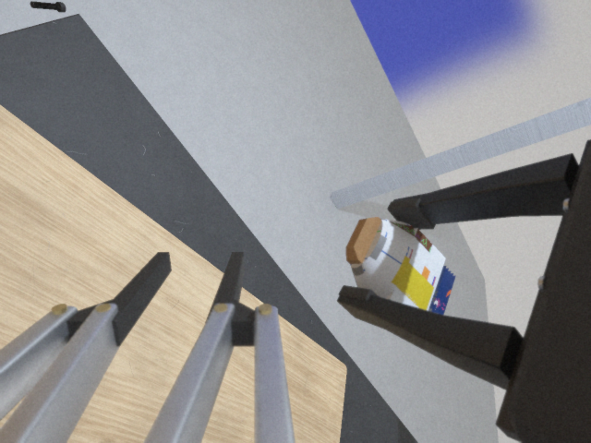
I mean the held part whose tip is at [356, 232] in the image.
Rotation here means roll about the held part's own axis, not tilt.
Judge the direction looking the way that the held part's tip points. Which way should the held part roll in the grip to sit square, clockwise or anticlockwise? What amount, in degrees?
5° anticlockwise
